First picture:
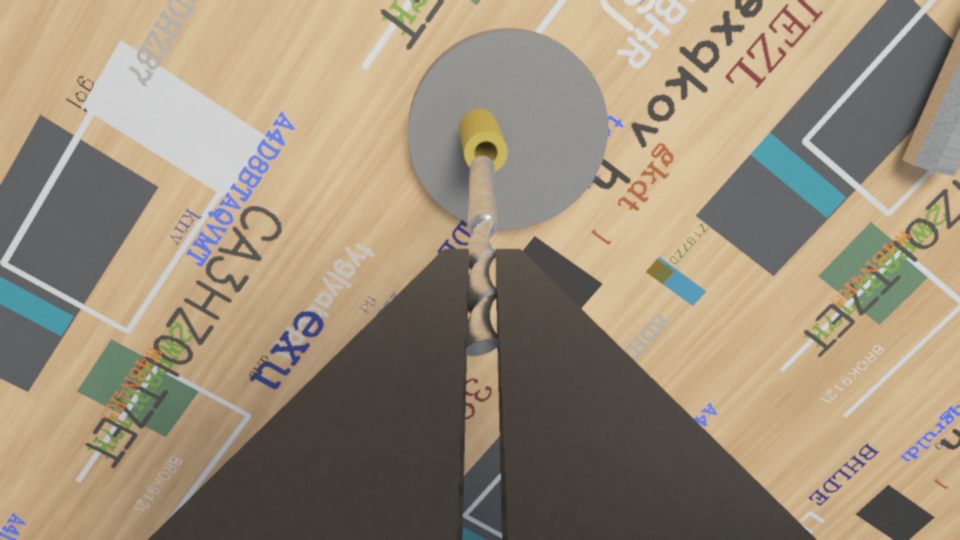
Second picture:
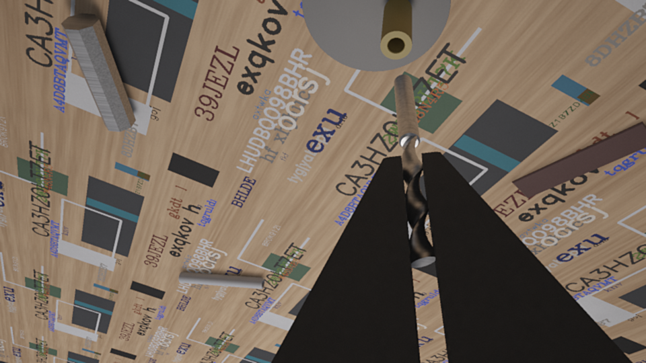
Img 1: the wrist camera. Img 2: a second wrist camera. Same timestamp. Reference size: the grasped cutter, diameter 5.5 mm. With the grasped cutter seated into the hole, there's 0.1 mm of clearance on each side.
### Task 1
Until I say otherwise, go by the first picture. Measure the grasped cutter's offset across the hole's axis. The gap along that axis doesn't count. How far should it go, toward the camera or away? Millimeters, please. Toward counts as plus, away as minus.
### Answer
-3 mm
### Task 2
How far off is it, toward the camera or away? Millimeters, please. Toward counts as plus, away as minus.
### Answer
+3 mm
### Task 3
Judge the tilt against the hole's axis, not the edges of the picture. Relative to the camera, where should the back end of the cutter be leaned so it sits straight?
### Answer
Toward the camera
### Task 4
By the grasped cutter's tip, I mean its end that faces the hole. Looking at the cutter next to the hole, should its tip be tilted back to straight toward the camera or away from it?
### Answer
Its tip should be tilted back away from the camera.
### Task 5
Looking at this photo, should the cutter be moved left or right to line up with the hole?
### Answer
It should be moved right.
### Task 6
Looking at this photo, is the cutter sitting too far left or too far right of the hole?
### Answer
It's sitting too far left.
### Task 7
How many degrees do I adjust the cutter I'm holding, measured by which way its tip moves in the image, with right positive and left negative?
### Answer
-5.5°
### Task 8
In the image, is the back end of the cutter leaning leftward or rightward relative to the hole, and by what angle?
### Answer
Leftward, 5.5°
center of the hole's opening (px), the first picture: [486, 152]
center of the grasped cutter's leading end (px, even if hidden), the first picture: [482, 166]
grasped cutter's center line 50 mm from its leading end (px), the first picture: [482, 275]
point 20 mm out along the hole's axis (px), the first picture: [493, 177]
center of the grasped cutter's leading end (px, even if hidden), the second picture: [402, 81]
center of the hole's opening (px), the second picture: [396, 45]
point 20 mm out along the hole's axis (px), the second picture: [394, 79]
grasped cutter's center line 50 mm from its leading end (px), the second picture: [414, 189]
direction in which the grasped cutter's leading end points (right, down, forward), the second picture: [0.07, -0.66, 0.75]
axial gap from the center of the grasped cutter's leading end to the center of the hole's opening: 0.019 m
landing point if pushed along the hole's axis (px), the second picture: [403, 50]
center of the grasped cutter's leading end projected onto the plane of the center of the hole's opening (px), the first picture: [476, 144]
